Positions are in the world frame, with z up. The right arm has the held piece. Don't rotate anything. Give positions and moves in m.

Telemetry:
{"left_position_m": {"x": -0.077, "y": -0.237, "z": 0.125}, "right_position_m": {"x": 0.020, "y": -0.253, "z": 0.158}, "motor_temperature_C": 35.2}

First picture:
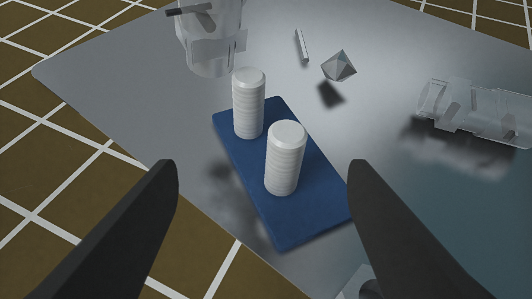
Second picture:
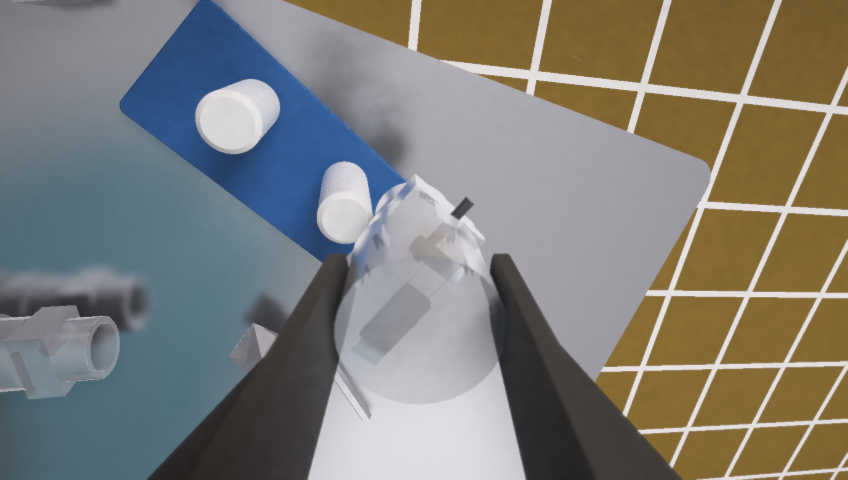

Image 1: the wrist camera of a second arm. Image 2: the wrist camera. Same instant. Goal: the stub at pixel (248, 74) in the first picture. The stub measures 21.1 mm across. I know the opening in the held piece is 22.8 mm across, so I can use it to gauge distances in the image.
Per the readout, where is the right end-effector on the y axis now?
-0.253

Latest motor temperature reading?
35.2 C
